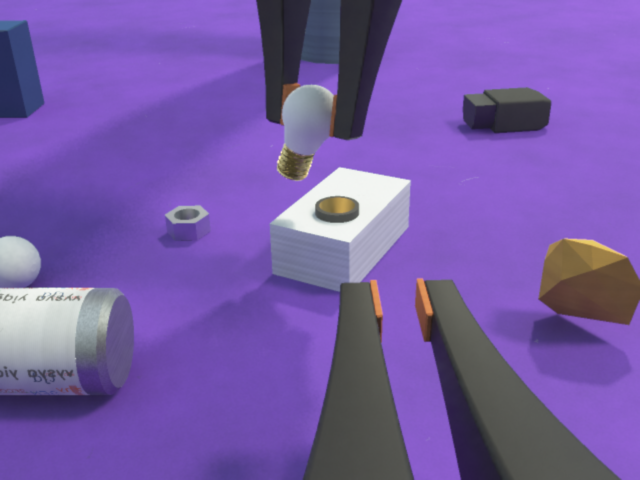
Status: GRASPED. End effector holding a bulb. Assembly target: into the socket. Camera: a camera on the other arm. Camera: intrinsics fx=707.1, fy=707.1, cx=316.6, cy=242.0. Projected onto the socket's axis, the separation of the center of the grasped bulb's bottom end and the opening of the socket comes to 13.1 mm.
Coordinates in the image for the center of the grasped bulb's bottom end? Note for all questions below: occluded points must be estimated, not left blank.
(291, 171)

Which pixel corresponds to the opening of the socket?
(337, 205)

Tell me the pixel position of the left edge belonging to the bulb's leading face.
(276, 167)

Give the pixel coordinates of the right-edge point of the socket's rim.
(355, 204)

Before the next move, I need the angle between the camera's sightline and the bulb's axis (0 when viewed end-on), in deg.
56.6°

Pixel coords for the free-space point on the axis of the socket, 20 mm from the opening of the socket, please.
(336, 155)

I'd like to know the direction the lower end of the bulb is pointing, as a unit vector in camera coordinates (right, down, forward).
[-0.30, 0.73, 0.62]

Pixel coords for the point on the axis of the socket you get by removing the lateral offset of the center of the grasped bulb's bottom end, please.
(337, 172)

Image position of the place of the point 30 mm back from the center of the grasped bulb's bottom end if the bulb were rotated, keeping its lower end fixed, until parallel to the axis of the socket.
(288, 91)

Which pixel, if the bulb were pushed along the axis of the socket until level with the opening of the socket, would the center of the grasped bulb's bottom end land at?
(292, 203)

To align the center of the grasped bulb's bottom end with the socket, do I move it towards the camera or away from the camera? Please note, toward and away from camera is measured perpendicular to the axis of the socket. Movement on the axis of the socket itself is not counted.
Towards

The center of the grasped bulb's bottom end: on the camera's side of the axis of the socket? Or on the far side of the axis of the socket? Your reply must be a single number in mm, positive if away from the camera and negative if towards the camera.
2.1

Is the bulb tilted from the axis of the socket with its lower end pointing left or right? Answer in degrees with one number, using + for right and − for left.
-18.2

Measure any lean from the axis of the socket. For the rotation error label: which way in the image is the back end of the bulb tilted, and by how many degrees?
Right, 18.2°

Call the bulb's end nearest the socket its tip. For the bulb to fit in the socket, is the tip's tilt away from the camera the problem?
Yes

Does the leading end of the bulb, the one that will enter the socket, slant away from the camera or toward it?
away
